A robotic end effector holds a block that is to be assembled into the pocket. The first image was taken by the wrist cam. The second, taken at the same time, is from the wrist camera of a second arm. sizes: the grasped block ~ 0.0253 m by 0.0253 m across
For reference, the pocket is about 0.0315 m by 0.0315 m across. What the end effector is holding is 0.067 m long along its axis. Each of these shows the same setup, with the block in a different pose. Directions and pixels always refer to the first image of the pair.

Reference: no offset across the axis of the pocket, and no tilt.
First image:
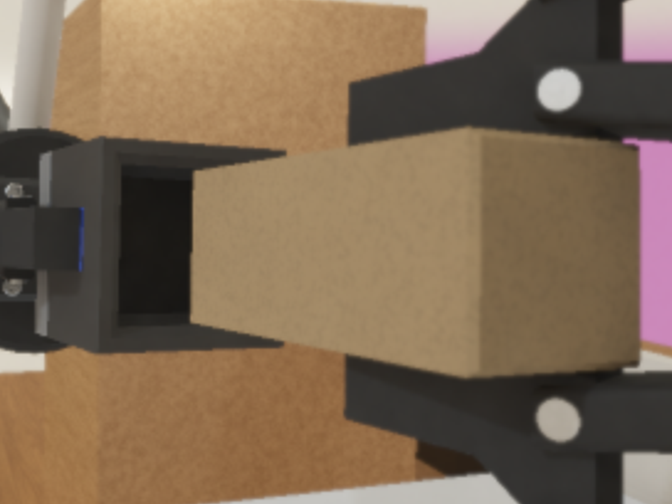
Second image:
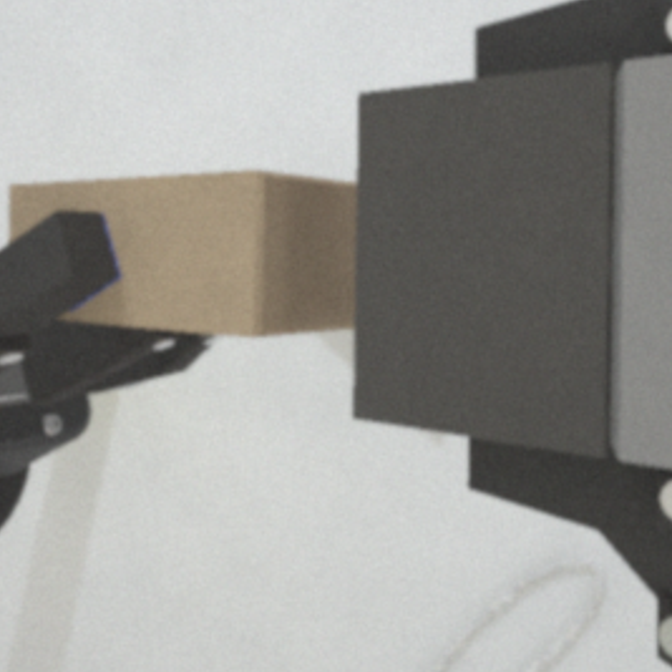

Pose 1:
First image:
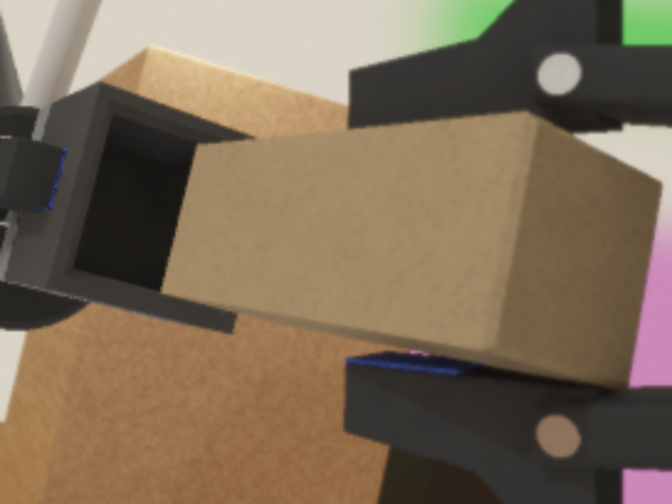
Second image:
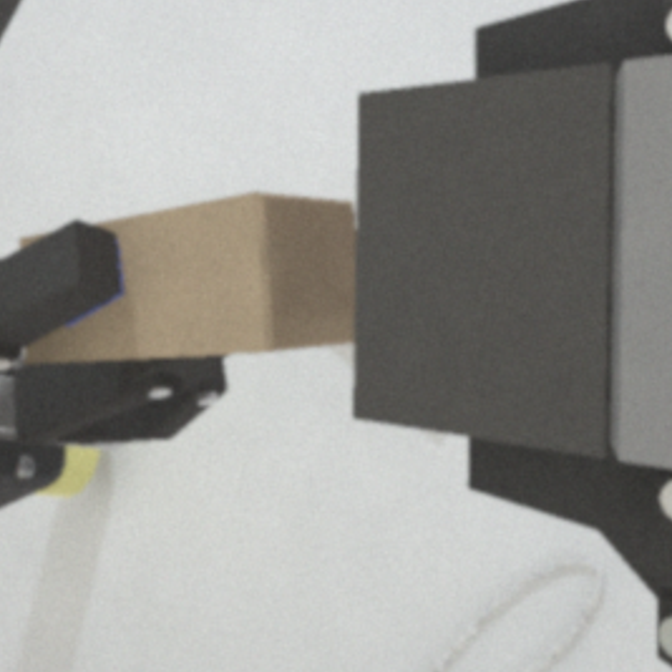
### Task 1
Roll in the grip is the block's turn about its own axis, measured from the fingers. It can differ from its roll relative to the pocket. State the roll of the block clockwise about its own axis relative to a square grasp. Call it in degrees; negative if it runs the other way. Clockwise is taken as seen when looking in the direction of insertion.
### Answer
13
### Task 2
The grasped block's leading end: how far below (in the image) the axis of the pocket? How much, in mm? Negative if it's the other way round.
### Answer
5.2
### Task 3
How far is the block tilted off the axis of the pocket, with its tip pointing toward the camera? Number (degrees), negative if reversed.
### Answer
6
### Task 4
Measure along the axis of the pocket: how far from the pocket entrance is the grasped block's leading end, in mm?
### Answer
26.6 mm

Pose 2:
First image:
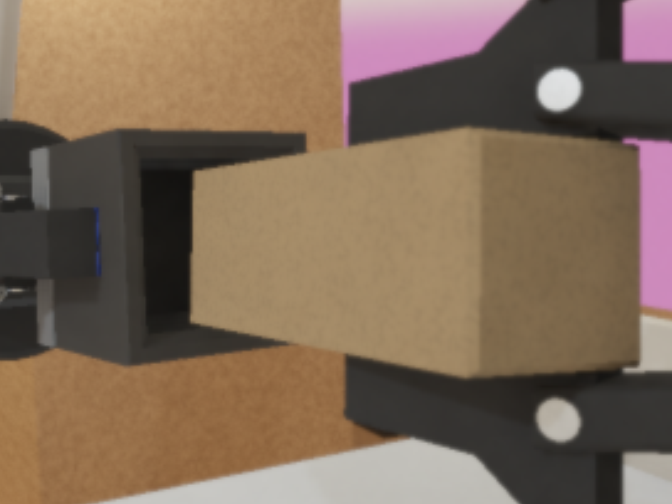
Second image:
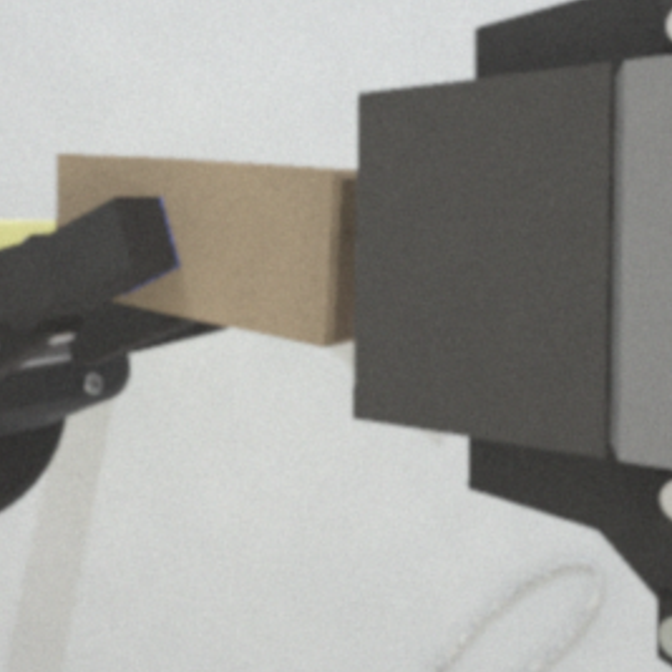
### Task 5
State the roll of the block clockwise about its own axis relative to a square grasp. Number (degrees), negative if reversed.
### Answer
0
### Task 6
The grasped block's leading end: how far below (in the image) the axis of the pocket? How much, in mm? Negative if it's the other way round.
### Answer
1.1
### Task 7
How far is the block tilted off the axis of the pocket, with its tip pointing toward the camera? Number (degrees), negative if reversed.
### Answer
-5
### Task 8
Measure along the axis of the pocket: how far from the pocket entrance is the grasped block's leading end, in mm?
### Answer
10.2 mm

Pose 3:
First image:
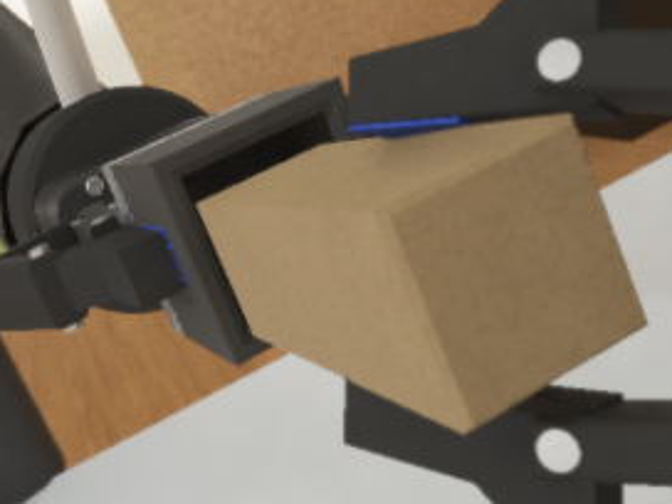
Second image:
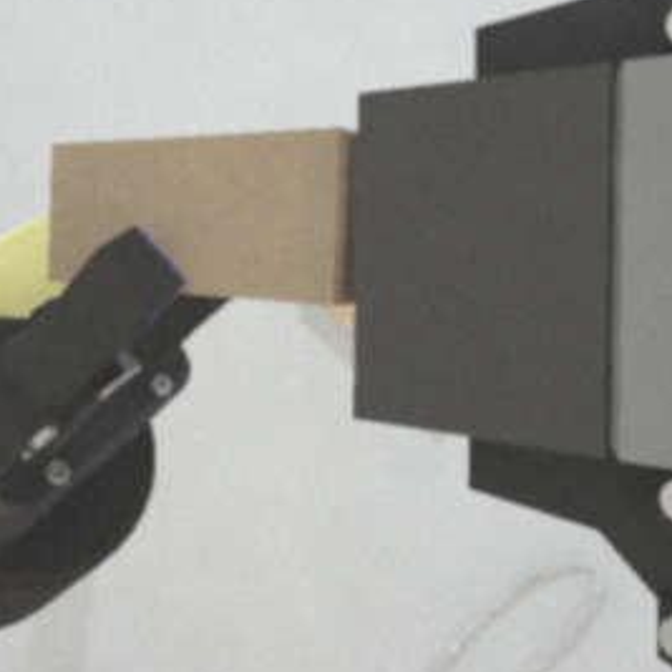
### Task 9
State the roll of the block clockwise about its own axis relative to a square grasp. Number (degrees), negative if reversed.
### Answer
-26
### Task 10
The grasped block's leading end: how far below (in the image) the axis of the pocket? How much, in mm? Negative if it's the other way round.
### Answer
3.6
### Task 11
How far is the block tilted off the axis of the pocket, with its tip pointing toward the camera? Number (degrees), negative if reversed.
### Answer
-2
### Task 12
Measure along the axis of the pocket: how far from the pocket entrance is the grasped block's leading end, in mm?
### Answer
9.2 mm
